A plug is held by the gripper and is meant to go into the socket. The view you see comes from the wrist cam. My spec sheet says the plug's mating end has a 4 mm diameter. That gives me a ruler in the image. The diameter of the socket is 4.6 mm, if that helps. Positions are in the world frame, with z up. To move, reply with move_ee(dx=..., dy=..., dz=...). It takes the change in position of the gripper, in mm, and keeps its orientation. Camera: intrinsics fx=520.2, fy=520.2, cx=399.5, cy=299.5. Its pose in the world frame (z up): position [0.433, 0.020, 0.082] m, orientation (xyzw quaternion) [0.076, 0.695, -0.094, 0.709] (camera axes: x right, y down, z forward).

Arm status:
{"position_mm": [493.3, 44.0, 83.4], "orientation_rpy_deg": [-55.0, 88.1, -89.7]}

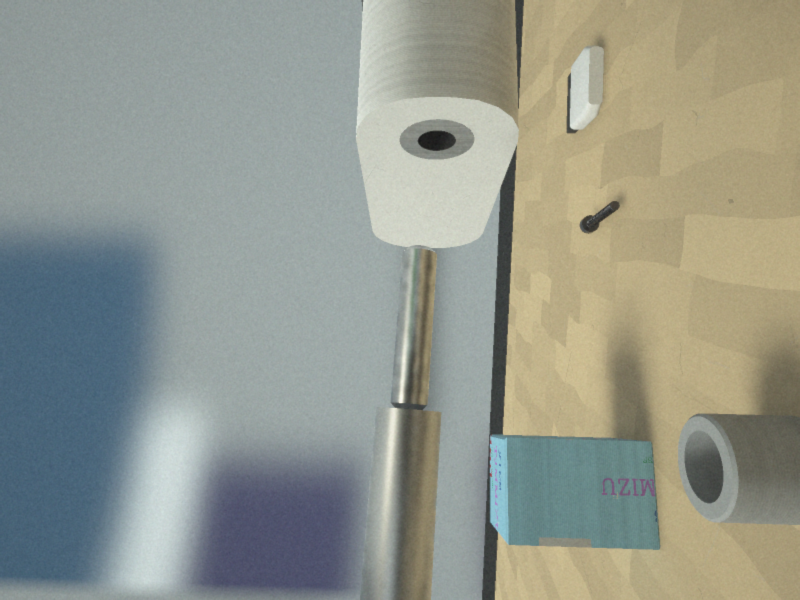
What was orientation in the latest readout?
[-55.0, 88.1, -89.7]
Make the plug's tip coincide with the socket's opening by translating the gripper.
move_ee(dx=-0.1, dy=-13.8, dz=-1.8)
